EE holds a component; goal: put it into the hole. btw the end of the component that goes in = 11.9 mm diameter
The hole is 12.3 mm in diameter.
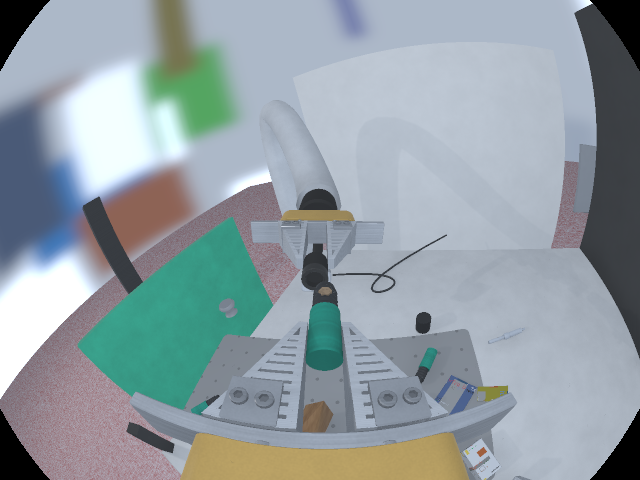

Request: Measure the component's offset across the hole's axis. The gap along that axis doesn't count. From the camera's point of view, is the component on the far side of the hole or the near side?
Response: The near side
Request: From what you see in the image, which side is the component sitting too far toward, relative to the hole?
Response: The right
